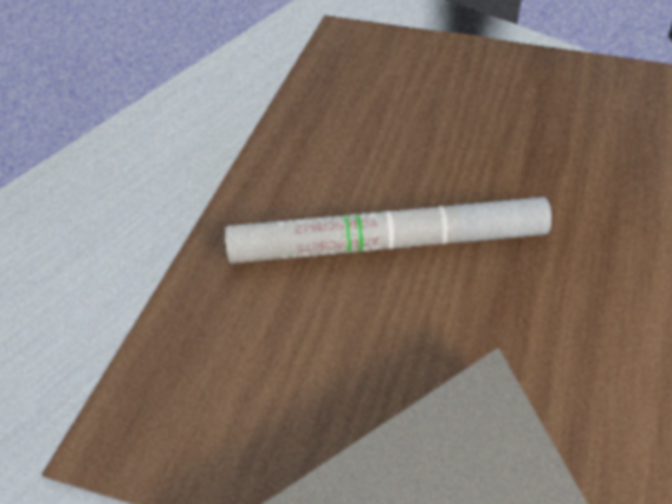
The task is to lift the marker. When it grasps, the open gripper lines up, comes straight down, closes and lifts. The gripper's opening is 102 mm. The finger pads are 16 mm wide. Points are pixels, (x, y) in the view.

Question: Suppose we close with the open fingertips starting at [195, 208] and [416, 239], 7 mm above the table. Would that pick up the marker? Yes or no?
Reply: No
